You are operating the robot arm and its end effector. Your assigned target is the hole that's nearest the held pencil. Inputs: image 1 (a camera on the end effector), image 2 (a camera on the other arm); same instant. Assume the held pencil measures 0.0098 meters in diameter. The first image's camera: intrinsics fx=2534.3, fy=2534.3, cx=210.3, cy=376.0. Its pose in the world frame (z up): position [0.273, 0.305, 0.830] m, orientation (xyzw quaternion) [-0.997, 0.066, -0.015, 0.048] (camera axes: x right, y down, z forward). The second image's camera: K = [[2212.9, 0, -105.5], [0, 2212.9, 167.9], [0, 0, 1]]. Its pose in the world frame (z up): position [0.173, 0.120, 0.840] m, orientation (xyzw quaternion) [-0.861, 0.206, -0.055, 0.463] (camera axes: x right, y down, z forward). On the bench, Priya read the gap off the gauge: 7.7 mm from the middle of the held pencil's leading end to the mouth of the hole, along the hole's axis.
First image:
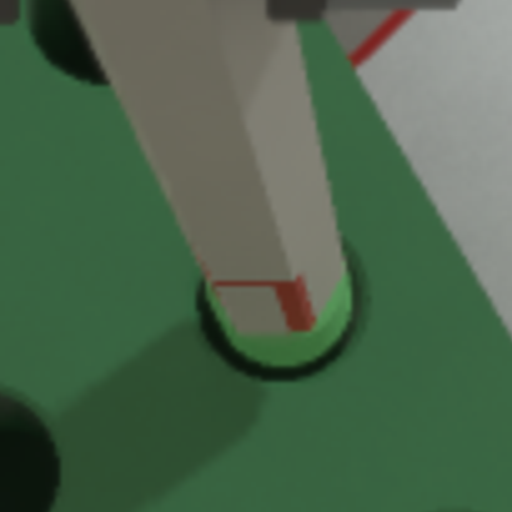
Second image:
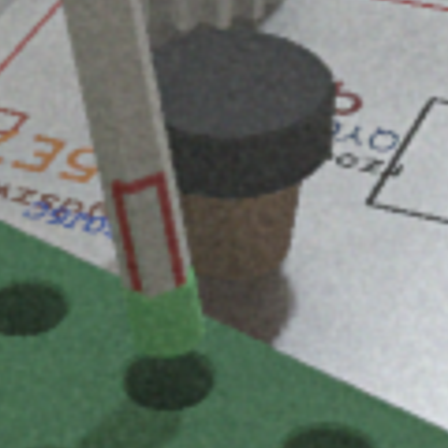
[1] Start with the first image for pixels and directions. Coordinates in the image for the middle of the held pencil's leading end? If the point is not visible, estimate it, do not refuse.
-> (284,302)
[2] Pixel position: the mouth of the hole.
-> (279,299)
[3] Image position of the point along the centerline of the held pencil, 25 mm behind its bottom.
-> (259,229)
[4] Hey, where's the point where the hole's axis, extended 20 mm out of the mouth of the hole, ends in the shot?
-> (294,261)
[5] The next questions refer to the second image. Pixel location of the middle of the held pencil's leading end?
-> (169,339)
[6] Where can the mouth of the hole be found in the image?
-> (168,377)
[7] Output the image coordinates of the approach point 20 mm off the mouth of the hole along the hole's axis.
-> (164,262)
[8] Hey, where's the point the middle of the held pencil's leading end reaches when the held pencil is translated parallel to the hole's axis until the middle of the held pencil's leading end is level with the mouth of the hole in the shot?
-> (171,383)
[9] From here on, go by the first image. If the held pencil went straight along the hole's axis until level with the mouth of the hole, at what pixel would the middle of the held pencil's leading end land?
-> (279,315)
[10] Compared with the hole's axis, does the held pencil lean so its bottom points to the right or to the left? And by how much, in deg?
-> 7° right
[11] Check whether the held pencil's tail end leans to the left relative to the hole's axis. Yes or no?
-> yes
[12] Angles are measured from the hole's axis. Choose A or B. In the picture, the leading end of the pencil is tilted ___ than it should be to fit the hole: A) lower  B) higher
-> A
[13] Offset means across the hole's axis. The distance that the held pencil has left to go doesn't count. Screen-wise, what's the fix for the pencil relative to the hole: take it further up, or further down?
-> Take it further up on the screen.
